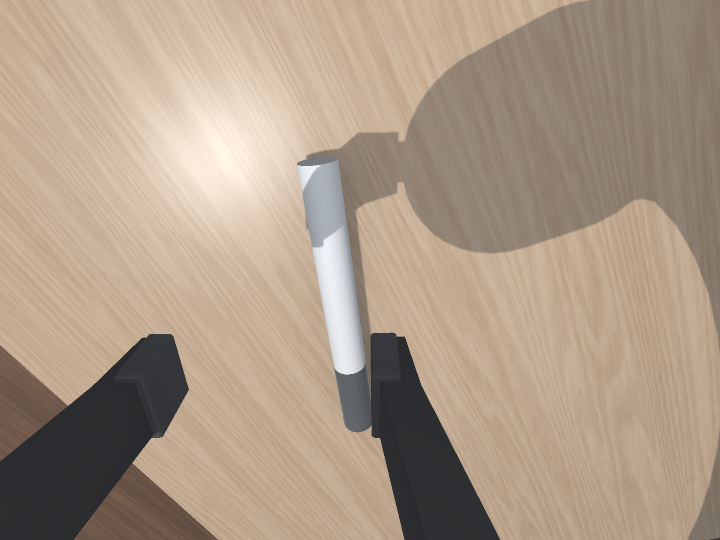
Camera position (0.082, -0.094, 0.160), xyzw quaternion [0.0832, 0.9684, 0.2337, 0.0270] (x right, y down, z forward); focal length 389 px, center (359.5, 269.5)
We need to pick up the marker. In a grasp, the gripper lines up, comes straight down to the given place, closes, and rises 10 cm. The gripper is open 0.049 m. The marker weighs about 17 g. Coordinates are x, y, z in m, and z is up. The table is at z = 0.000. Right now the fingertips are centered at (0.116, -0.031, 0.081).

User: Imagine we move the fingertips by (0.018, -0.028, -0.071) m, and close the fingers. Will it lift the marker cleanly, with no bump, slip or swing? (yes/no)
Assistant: no

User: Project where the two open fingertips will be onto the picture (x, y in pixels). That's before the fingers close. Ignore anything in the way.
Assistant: (188, 192) and (312, 190)

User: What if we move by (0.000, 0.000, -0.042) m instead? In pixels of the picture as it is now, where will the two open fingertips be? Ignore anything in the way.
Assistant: (232, 283) and (369, 282)

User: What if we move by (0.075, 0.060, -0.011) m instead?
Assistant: (65, 493) and (196, 493)

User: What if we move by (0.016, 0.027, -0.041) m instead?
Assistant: (213, 350) and (339, 349)
